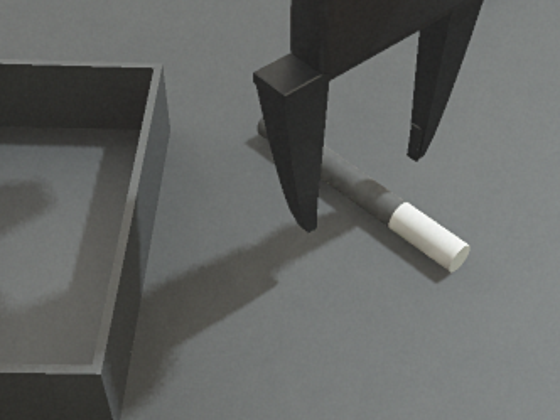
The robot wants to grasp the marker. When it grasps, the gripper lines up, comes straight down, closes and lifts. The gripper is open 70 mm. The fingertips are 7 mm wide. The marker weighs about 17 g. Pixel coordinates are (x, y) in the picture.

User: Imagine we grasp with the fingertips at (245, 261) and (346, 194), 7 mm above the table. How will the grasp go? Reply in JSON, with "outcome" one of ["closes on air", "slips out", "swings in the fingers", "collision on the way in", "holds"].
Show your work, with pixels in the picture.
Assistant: Way in: a finger hits the marker at (348, 177).
Answer: {"outcome": "collision on the way in"}
